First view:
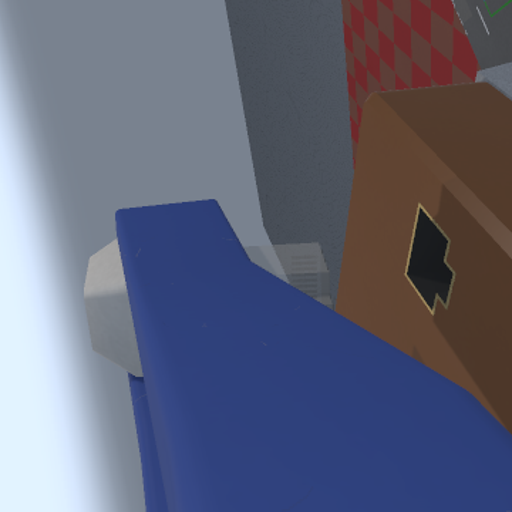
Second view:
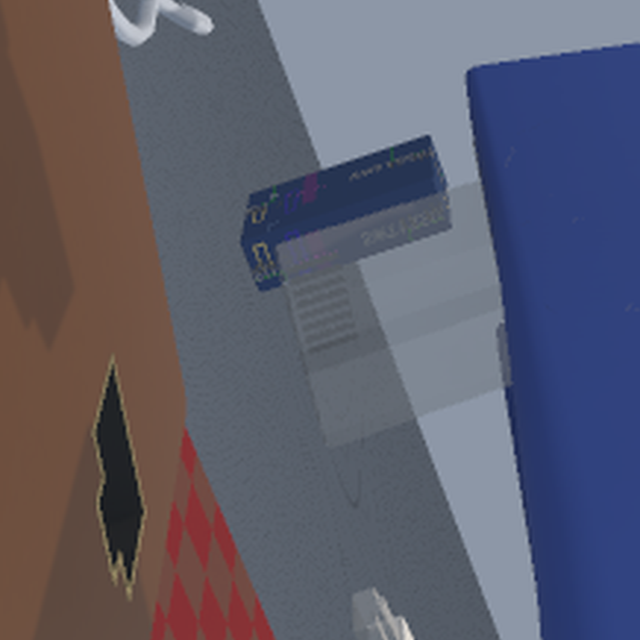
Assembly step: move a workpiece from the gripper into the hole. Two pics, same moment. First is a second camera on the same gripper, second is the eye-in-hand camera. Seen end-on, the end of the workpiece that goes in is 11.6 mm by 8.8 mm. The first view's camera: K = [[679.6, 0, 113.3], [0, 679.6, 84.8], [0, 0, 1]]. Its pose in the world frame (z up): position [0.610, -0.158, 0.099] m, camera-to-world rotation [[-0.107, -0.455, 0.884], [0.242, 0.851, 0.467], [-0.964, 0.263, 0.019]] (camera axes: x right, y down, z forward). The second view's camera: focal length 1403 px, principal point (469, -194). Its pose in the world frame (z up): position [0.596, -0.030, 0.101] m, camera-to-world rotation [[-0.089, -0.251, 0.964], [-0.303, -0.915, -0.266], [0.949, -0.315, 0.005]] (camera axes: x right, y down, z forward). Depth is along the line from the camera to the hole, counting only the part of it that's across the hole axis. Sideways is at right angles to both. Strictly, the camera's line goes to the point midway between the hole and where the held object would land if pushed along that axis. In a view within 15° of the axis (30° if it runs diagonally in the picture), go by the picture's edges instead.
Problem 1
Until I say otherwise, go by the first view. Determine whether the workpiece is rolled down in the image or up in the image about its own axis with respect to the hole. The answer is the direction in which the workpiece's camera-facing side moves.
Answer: Up

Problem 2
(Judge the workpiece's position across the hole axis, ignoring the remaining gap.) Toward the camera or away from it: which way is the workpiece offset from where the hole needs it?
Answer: Away

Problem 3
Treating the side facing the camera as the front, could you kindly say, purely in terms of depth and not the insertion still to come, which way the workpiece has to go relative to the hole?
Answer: Toward the front

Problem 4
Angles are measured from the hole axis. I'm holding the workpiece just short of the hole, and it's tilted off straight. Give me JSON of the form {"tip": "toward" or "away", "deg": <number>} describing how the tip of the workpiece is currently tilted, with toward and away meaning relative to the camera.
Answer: {"tip": "toward", "deg": 10}

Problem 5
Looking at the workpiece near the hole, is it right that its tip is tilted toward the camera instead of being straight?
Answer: Yes
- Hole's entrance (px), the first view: (426, 258)
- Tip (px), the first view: (325, 291)
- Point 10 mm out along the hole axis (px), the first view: (353, 267)
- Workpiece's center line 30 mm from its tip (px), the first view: (109, 302)
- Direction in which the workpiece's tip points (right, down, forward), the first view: [0.99, -0.08, -0.12]
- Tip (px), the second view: (298, 347)
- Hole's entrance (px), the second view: (120, 474)
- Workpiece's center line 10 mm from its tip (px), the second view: (444, 298)
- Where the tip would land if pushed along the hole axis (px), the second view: (108, 376)
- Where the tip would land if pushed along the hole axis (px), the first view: (412, 281)

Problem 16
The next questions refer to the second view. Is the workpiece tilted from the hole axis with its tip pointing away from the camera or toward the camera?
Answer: Toward

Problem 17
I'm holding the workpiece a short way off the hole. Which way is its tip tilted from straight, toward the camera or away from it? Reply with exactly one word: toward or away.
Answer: toward
